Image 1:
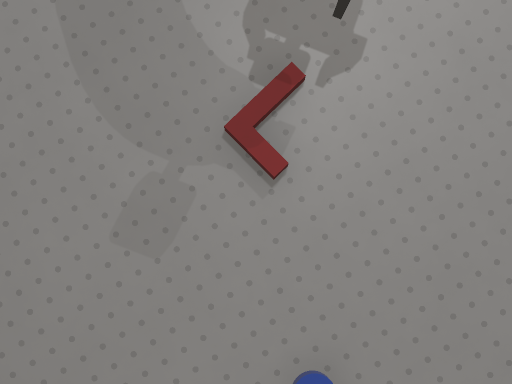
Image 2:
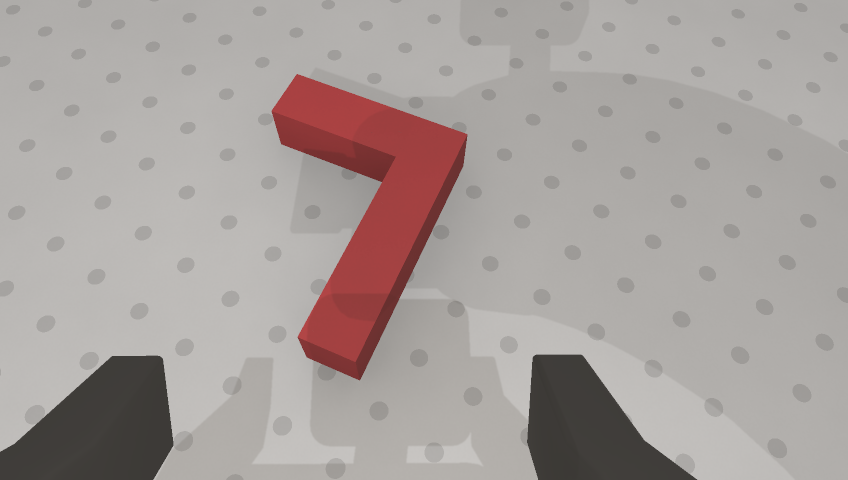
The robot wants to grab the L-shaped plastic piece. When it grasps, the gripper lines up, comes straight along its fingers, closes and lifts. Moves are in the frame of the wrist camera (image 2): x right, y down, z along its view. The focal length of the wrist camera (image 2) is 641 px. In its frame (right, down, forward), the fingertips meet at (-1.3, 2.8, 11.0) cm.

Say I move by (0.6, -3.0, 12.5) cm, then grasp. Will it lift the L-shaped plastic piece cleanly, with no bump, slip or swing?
Yes

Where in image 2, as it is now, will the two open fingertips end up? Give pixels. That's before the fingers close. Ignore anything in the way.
(320, 235) and (489, 235)

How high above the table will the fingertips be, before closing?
1.1 cm
